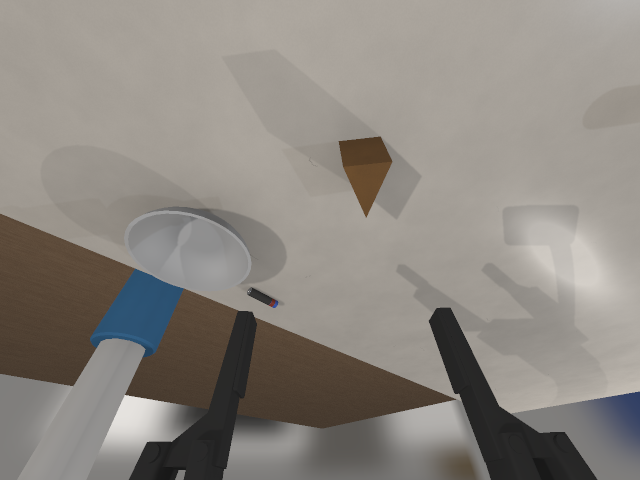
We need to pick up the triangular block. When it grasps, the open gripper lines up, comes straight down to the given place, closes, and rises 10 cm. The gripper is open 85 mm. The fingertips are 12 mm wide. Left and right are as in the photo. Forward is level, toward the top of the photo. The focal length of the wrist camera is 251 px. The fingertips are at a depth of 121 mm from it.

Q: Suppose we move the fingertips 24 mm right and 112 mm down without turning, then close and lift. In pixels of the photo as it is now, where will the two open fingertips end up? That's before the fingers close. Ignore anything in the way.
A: (308, 187) and (414, 186)

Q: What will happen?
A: It's held firmly, and lifts cleanly.

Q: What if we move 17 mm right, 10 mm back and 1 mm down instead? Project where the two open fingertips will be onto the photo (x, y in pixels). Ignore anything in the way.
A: (291, 324) and (457, 320)

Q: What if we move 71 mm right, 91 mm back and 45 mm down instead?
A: (364, 320) and (462, 319)

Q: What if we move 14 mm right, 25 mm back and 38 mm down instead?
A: (292, 283) and (421, 281)

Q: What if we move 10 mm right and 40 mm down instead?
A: (283, 254) and (426, 252)

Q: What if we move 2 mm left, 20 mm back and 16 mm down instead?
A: (261, 310) and (407, 307)

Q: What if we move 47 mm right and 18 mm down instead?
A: (348, 284) and (507, 282)

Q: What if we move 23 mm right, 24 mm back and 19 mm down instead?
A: (305, 308) and (447, 305)

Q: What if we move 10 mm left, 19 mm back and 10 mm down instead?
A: (246, 317) and (397, 315)
